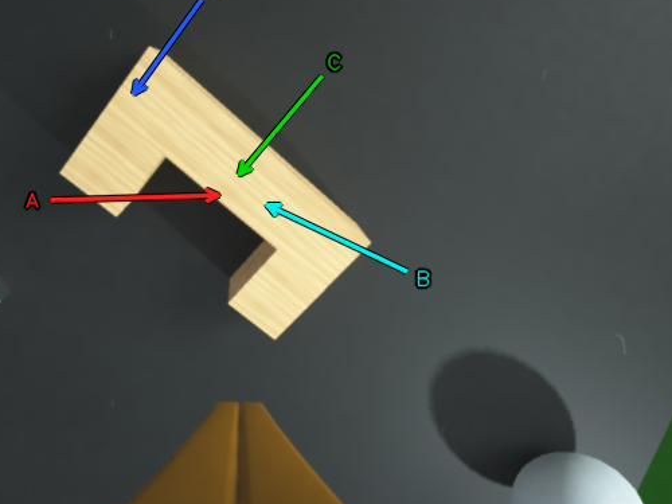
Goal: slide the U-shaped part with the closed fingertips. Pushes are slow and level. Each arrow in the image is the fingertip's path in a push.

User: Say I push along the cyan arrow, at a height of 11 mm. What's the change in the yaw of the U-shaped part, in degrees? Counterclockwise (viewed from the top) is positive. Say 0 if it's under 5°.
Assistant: 0
